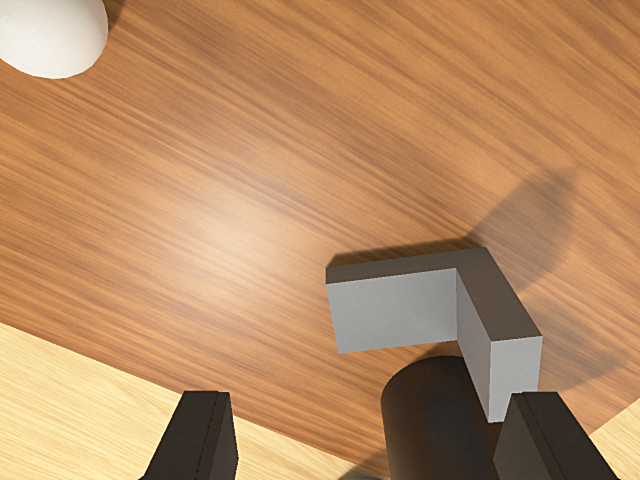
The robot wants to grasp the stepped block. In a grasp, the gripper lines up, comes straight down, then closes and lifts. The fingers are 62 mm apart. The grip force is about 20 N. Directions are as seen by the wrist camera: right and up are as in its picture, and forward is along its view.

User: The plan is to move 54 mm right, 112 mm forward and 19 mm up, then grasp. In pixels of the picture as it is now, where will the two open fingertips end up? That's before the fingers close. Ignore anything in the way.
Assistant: (390, 290) and (519, 290)

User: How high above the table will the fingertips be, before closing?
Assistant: 25 mm

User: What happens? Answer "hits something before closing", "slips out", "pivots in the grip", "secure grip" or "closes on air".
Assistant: secure grip

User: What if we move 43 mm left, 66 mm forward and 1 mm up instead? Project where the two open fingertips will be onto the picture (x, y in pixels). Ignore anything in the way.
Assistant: (152, 352) and (316, 353)

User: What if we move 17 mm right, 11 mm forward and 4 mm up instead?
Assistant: (310, 391) and (551, 391)

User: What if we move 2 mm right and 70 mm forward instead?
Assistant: (275, 351) and (435, 352)

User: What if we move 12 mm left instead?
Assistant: (182, 425) and (448, 426)

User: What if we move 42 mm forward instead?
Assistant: (259, 372) and (449, 373)

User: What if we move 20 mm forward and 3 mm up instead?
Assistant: (248, 384) and (471, 384)

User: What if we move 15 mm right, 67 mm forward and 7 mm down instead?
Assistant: (308, 371) and (471, 372)
